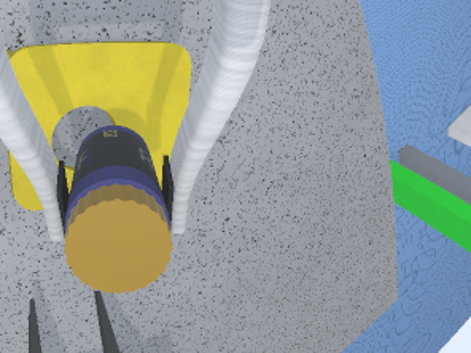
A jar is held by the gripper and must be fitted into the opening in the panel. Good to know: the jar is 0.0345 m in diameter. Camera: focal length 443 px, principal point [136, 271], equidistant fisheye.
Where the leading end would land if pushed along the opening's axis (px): [91, 138]
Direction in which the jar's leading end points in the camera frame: [-0.06, -0.54, 0.84]
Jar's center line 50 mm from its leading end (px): [115, 201]

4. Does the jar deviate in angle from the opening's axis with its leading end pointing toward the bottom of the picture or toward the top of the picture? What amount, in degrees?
Down, 3°
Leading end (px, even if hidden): [113, 159]
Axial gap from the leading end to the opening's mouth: 3.32 cm
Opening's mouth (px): [85, 139]
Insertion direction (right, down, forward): [-0.41, -0.54, 0.74]
